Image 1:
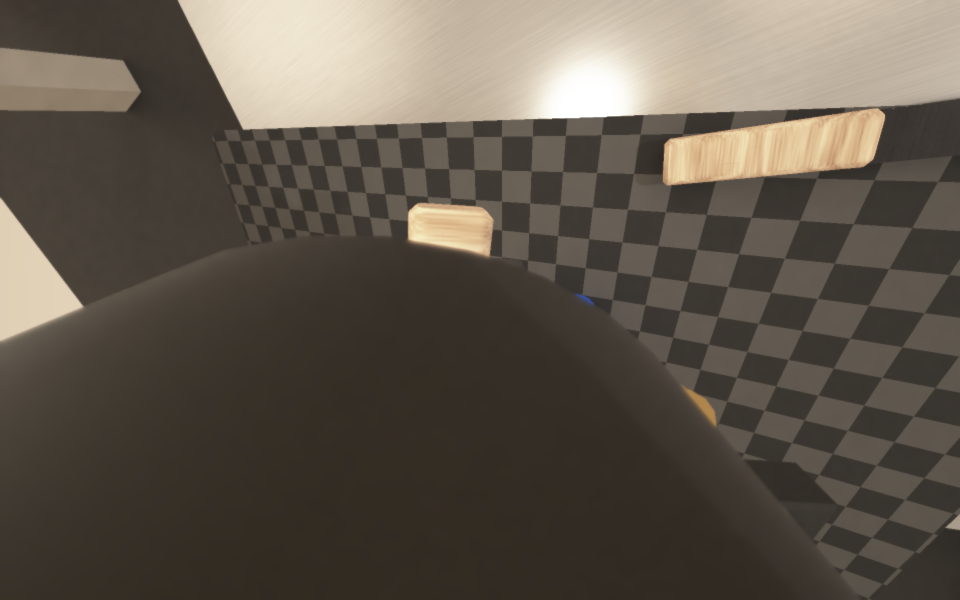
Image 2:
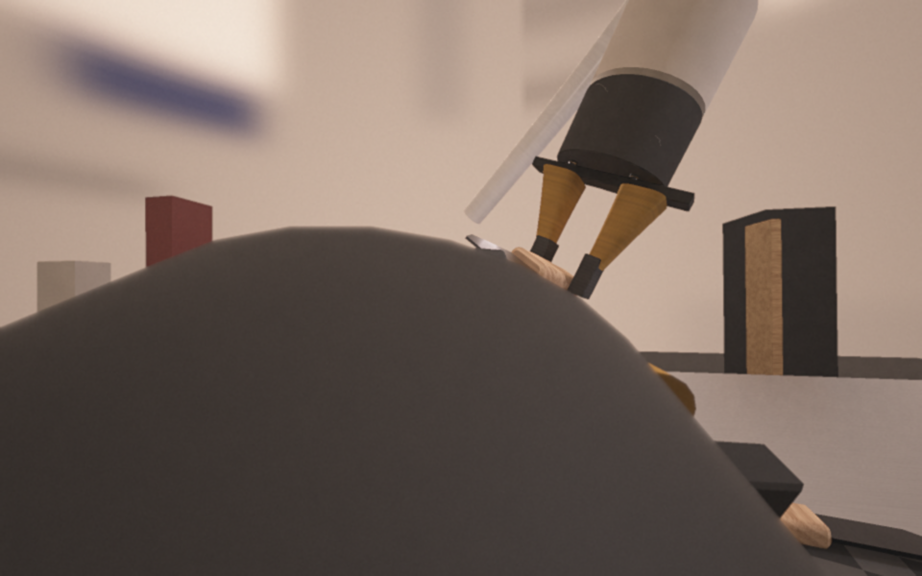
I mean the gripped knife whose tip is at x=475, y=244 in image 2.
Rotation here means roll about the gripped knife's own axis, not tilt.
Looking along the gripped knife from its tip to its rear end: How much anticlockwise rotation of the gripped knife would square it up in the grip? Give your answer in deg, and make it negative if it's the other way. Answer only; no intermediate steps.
+13
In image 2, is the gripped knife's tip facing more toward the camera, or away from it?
toward
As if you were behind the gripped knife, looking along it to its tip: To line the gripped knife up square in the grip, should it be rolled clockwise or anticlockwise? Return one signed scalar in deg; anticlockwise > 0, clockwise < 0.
-13
